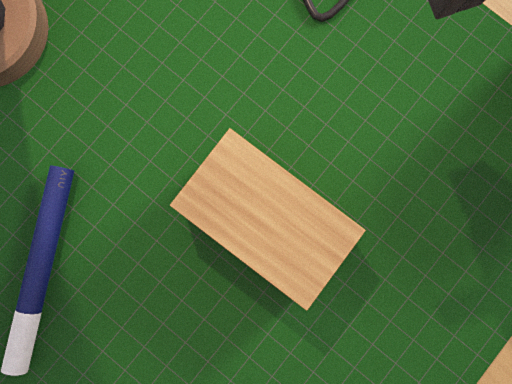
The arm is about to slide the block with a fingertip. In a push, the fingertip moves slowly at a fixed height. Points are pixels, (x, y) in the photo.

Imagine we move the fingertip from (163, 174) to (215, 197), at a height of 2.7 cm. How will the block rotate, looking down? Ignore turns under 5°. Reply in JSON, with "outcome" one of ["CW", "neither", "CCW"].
{"outcome": "neither"}
